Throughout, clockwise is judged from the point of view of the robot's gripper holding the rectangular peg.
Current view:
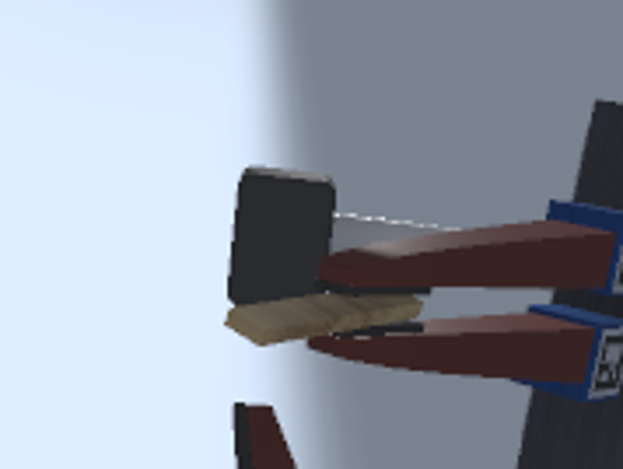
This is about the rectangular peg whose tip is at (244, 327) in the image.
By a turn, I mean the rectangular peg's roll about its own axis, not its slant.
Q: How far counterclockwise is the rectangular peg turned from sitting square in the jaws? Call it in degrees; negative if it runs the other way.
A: 13

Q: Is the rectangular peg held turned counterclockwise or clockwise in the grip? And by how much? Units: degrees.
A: counterclockwise, 13 degrees
